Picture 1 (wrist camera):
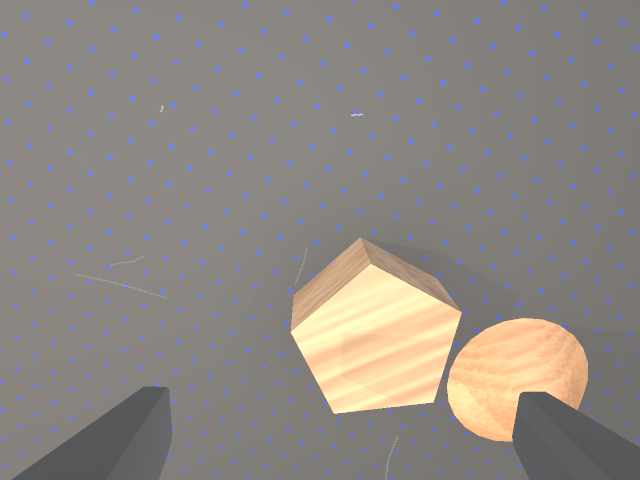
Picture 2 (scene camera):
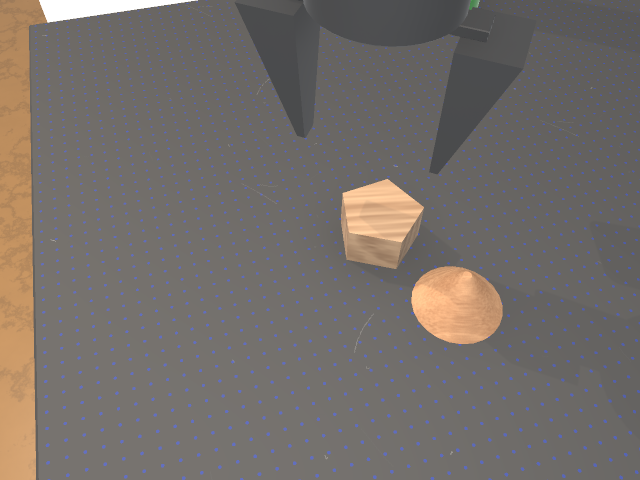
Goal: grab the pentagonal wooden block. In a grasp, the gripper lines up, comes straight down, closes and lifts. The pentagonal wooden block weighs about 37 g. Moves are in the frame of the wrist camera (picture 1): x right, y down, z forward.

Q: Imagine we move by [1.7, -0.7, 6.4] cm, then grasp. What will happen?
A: It's held firmly, and lifts cleanly.

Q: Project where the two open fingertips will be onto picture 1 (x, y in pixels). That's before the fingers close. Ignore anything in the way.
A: [274, 328] and [488, 331]

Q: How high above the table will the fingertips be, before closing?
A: 1.1 cm
